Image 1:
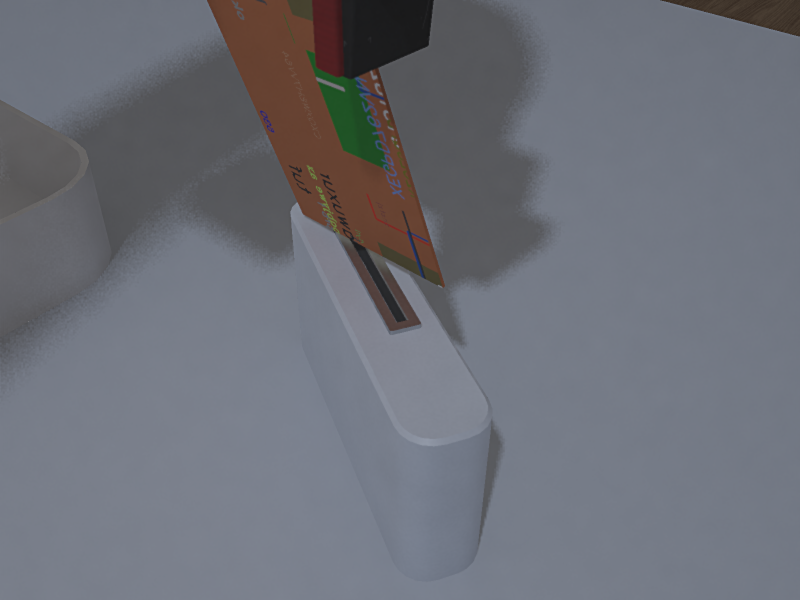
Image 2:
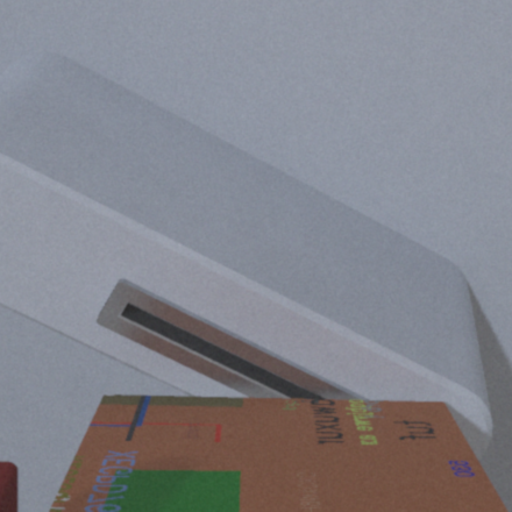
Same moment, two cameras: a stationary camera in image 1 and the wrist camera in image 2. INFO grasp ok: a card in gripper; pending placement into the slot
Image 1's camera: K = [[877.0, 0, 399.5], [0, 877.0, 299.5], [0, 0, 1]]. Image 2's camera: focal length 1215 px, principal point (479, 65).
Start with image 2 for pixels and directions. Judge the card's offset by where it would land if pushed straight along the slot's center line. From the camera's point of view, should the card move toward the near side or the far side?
Toward the near side.
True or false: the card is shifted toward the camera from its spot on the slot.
False
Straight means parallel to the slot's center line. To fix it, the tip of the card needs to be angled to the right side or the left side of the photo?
It needs to be angled to the right side.
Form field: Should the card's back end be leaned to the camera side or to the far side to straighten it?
The back end should be leaned 17° to the far side.
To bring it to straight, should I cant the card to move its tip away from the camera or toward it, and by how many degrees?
Tip toward the camera, 17°
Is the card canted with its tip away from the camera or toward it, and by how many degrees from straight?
Tip away from the camera, 17°
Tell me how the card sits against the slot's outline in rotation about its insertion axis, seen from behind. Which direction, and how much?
Counterclockwise, 26 degrees
